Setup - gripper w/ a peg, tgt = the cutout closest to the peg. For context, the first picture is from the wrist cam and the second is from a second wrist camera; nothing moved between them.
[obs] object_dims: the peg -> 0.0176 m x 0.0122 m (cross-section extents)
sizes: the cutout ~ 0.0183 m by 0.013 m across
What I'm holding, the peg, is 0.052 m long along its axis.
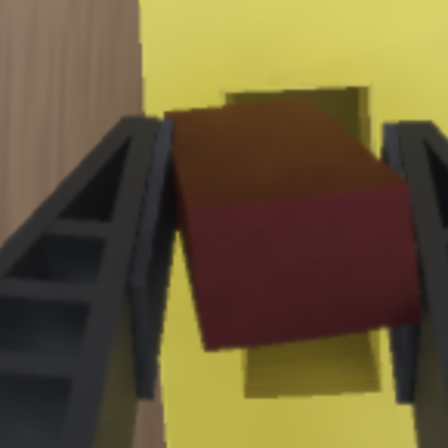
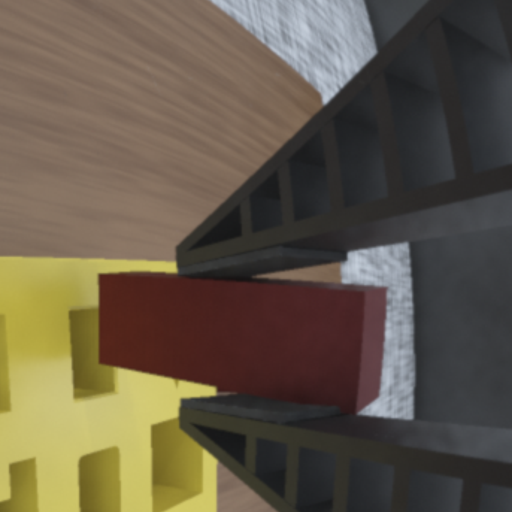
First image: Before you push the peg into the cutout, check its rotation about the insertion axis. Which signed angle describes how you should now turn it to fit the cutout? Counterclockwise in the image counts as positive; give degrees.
-3.0°

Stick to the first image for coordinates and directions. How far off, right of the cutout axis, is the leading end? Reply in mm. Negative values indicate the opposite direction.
-7.2

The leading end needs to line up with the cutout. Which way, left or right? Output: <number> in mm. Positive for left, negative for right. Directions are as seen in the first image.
-7.2

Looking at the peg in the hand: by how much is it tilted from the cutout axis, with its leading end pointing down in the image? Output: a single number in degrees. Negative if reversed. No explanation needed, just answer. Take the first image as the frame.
-1.2

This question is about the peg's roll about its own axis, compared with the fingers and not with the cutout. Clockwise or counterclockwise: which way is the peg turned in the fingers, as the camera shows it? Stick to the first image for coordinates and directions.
counterclockwise

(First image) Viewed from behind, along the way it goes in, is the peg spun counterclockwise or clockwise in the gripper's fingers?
counterclockwise

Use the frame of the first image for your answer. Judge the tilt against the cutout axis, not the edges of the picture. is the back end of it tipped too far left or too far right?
right

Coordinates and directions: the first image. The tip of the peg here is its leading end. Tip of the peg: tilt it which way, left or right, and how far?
7.6° to the right
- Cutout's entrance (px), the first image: (299, 139)
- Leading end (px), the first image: (240, 152)
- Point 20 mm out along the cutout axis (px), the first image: (302, 166)
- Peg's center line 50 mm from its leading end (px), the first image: (302, 263)
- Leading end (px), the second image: (119, 316)
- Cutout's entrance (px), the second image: (94, 352)
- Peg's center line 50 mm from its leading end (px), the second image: (361, 346)
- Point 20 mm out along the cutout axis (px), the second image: (173, 352)
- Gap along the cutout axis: 7.4 mm
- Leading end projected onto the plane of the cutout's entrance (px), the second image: (92, 317)
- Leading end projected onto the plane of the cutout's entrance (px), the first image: (242, 143)
